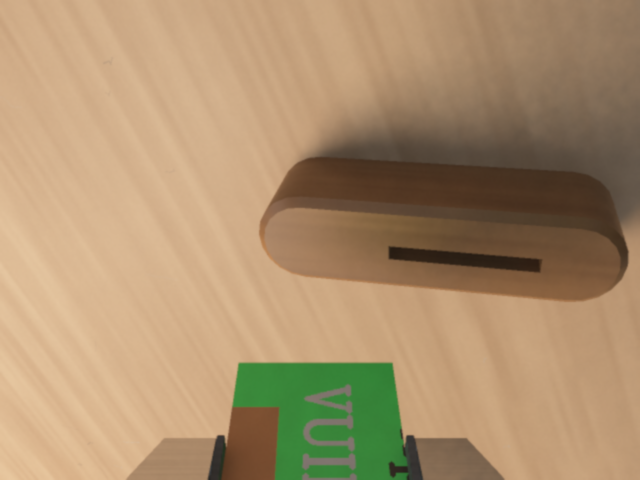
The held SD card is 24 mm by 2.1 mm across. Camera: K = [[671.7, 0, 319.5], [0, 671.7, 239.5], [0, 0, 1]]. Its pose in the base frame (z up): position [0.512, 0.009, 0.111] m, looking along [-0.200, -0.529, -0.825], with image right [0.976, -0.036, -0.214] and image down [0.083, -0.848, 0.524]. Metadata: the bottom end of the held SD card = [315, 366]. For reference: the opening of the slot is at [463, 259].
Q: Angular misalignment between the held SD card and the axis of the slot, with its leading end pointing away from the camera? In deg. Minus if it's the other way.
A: 2
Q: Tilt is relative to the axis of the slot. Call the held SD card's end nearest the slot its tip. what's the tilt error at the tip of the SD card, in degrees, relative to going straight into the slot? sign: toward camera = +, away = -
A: -2°
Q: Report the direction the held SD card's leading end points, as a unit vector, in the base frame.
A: [-0.22, -0.01, -0.98]
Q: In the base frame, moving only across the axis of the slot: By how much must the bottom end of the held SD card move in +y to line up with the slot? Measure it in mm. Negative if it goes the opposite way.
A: 11
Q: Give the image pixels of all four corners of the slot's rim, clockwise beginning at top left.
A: [388, 246], [542, 259], [540, 272], [388, 259]
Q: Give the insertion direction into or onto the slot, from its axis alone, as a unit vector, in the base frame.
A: [0.00, 0.00, -1.00]
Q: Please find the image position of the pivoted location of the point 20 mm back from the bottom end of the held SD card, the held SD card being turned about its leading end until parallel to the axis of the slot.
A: [282, 469]
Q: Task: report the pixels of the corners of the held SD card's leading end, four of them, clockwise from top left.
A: [238, 361], [392, 361], [391, 371], [239, 371]
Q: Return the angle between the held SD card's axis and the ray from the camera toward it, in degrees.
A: 42 degrees
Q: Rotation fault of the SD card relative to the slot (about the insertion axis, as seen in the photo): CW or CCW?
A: CW
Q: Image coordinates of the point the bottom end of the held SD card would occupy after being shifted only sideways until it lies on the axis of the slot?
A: [458, 327]
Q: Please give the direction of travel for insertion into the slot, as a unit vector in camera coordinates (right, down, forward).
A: [0.21, -0.52, 0.82]
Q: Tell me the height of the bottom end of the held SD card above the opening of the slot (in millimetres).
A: 18 mm
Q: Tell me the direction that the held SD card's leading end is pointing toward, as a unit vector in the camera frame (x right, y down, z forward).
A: [0.00, -0.52, 0.85]
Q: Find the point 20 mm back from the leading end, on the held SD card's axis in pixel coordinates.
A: [315, 471]
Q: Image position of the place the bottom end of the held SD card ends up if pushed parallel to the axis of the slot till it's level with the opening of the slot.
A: [337, 299]
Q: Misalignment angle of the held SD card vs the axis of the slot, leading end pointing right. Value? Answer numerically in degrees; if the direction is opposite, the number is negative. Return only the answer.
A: -12
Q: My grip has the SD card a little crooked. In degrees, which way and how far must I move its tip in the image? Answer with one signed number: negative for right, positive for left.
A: -12°
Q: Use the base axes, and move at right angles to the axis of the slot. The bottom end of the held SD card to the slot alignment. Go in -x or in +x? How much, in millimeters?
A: +x, 21 mm
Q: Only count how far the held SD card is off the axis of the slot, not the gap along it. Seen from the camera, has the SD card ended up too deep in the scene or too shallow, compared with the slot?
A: Too deep
